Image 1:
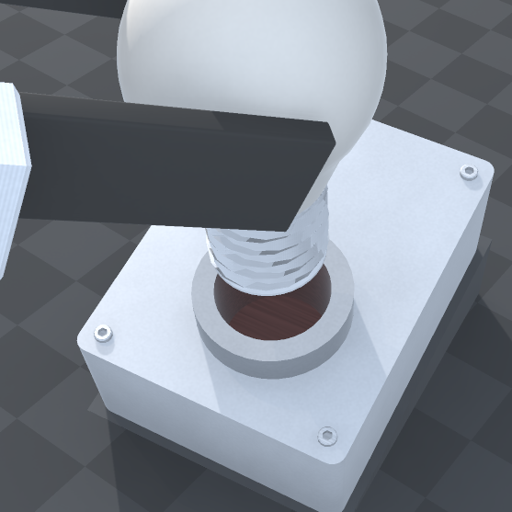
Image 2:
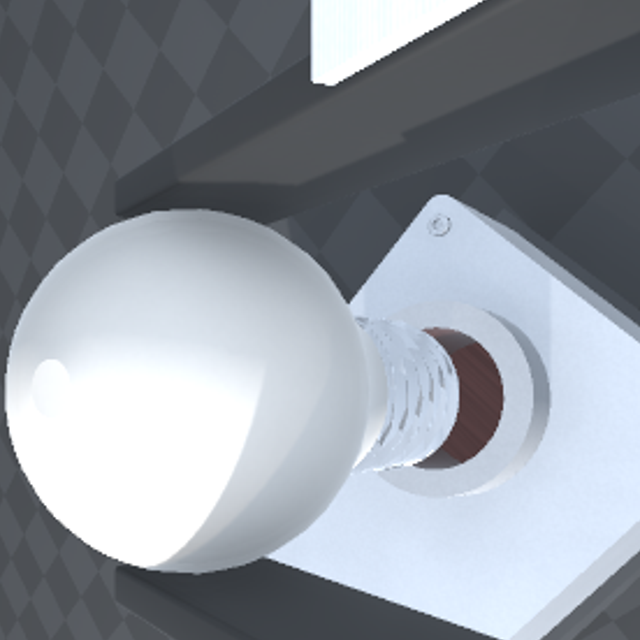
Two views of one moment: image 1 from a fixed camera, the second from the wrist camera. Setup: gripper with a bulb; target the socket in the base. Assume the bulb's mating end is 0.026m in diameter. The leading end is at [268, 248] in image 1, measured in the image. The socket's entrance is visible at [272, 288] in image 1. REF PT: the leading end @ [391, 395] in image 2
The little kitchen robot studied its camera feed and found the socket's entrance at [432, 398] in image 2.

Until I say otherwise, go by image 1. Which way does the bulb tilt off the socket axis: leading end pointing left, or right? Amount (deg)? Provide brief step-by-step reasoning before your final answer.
Leading end at [268, 248]
50 mm back along its center line: [253, 79]
If it were straight, that would be at [254, 88]
The difference has a component of 0.1 px right
At about 5.82 px/mm, that's 0.1 / 5.82 = 0.0 mm
Its rear end leans asin(0.0 / 50) = 0° that way
Final answer: 0 deg
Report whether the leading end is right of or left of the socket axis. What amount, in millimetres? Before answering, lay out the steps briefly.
Leading end at [268, 248], socket at [272, 288]
Gap along the axis ≈ 16.1 mm
Pushed straight in, it lands at [272, 287]
Its miss has a component of 0.1 px left
Scale that way ≈ 4.41 px/mm
Offset = 0.1 / 4.41 = 0.0 mm
Final answer: 0.0 mm
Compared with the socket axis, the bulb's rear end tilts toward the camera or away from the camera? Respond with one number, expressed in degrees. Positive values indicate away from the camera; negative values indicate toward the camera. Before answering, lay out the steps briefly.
If it were straight, the bulb would be seen about 33° from end-on
It's seen about 36° from end-on
Its rear end leans 36 - 33 = 3° away from the camera, so its leading end points toward the camera
Final answer: 3
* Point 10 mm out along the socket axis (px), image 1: [270, 265]
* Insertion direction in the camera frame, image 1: [0.08, 0.46, 0.89]
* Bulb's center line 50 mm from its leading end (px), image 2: [209, 391]
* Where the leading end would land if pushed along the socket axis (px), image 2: [432, 399]
